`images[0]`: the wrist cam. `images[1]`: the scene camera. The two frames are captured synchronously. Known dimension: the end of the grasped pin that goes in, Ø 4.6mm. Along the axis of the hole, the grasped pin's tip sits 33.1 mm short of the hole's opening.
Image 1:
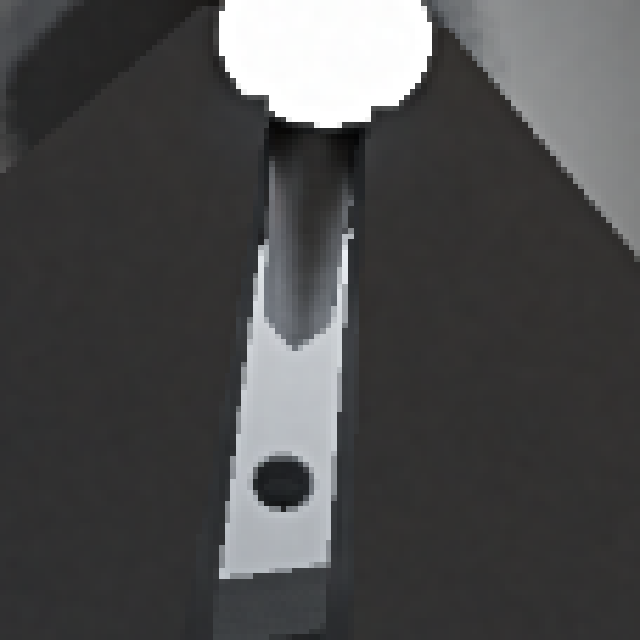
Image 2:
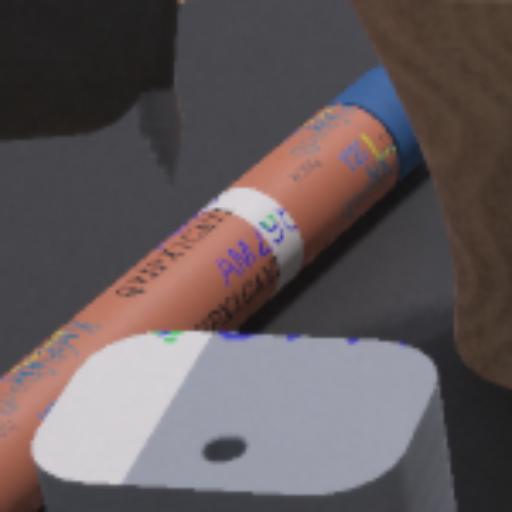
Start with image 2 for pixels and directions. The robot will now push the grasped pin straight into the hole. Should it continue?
Yes. It's lined up and straight, so guide it straight in.
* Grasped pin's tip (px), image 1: (295, 345)
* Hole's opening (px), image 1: (282, 483)
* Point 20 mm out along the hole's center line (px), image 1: (289, 407)
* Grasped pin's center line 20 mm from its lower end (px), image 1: (307, 221)
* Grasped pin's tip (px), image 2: (172, 183)
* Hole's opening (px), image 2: (223, 448)
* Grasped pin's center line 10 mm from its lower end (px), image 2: (155, 96)
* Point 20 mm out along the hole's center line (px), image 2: (193, 292)
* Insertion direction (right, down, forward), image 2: [0.07, 0.81, 0.59]
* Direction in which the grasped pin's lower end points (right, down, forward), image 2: [0.07, 0.80, 0.59]
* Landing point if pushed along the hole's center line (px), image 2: (223, 448)
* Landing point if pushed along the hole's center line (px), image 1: (283, 483)
